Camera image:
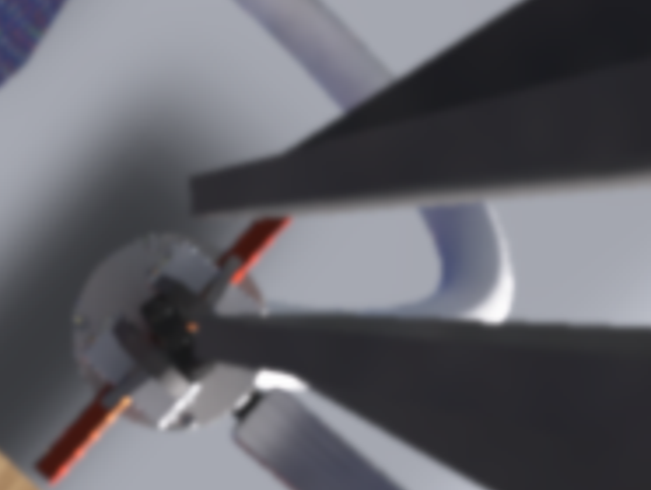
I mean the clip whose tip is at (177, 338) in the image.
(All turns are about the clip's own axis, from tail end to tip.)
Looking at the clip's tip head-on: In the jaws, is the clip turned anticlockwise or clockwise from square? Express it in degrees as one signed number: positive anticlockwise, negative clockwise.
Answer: -15

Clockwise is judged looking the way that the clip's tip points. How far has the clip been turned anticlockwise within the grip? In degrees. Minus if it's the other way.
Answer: 15

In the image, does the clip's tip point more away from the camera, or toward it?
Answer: Toward

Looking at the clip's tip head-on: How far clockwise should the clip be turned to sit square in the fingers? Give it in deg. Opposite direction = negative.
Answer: -15

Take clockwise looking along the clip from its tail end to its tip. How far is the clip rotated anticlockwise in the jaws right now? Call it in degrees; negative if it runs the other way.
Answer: 15
